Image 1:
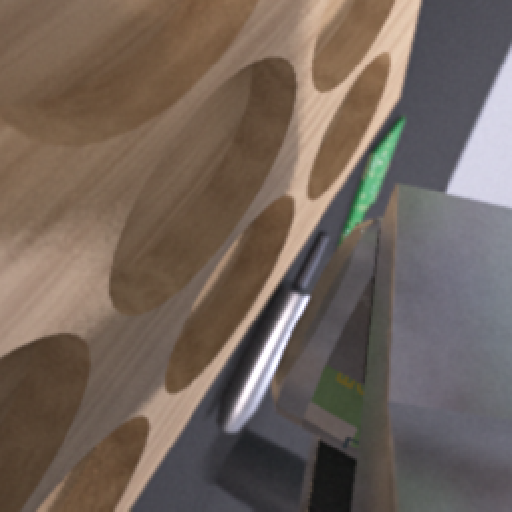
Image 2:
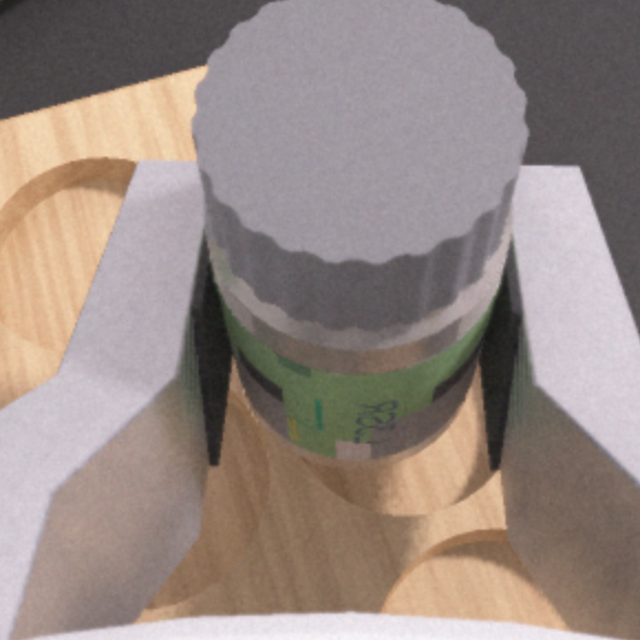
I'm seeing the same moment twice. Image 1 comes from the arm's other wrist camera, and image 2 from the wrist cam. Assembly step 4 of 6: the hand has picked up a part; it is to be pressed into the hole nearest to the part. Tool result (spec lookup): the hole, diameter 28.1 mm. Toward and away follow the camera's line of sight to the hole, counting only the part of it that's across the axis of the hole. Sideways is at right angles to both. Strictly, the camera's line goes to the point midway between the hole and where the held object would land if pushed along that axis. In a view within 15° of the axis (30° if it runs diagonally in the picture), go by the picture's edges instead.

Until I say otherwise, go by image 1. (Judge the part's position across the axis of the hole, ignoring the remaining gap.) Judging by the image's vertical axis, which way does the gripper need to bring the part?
Down
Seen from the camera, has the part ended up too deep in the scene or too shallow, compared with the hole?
Too shallow
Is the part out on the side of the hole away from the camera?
No
